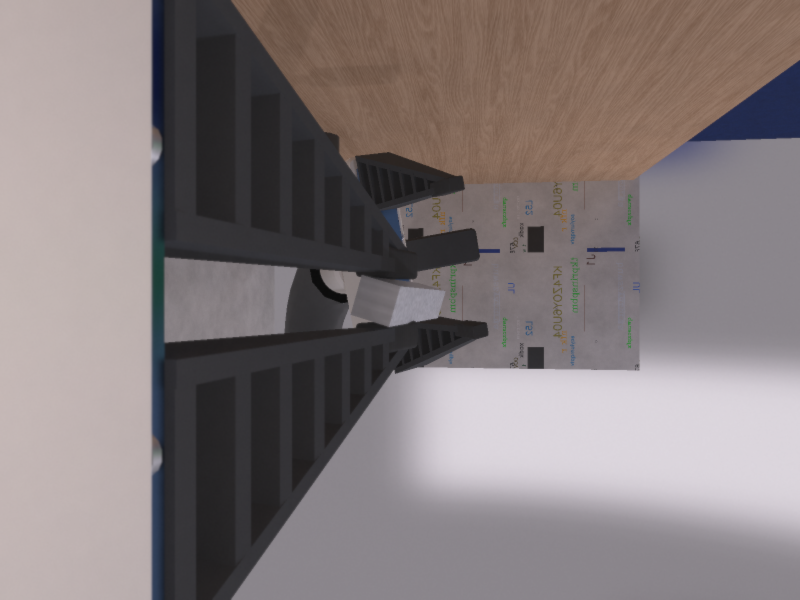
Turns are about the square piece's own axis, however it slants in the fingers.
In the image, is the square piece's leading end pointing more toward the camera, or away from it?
away

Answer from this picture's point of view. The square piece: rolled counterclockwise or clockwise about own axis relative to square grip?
clockwise

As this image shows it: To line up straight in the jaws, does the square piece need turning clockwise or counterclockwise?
counterclockwise
